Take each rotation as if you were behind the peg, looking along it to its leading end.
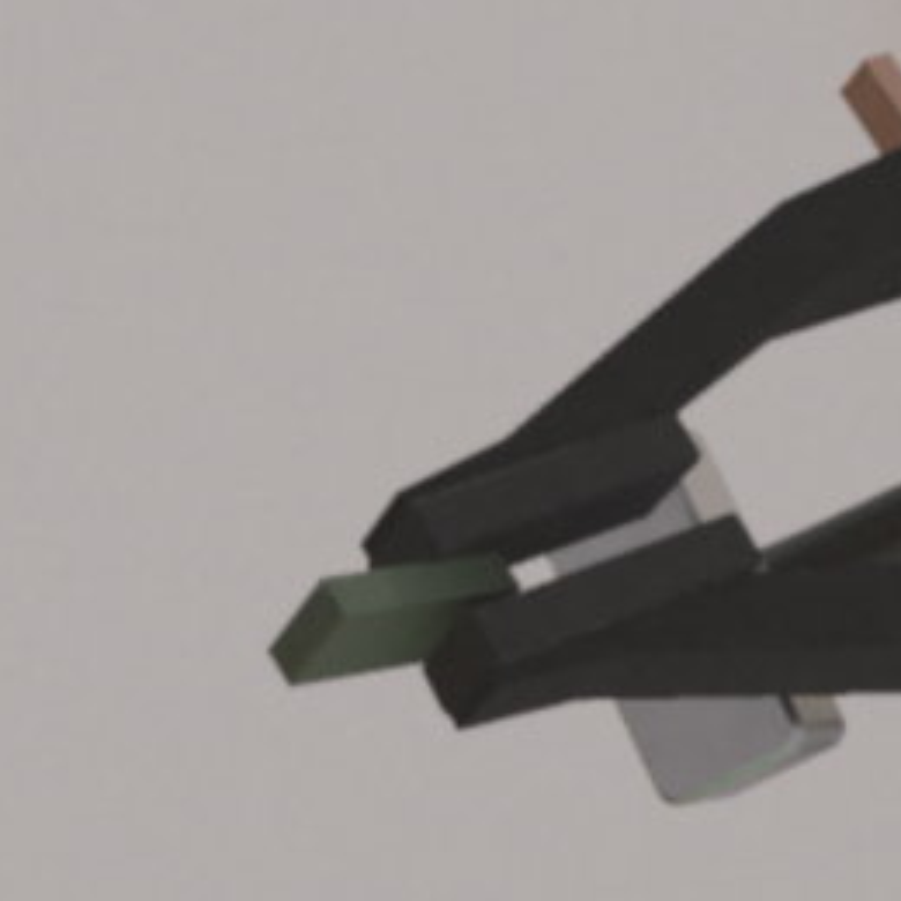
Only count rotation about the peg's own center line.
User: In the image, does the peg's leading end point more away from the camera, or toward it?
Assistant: toward

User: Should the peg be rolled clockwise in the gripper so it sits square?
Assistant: no
